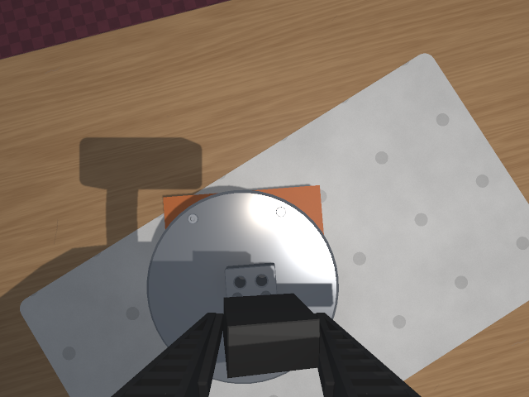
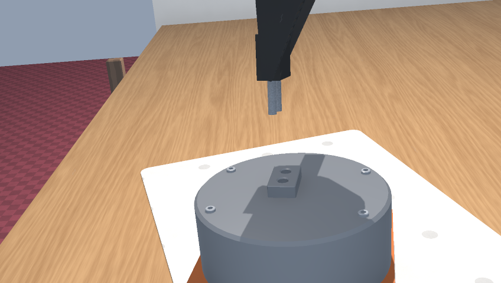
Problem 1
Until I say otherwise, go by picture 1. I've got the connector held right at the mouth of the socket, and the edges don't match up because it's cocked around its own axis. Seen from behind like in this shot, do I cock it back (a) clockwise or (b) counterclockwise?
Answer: b
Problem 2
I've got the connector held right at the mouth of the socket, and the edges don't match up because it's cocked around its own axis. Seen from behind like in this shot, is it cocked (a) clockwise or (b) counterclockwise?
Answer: a
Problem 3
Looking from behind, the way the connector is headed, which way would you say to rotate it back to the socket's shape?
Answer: Counterclockwise.
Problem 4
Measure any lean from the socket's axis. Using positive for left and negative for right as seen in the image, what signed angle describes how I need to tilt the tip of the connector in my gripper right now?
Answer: -11°
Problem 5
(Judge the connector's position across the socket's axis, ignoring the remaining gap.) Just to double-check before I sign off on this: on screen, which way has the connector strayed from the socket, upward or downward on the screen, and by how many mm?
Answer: Upward, 3.6 mm
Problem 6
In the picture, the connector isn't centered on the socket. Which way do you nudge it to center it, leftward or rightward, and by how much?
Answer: Leftward, 2.4 mm
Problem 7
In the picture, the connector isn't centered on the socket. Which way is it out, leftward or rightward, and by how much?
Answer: Rightward, 2.4 mm
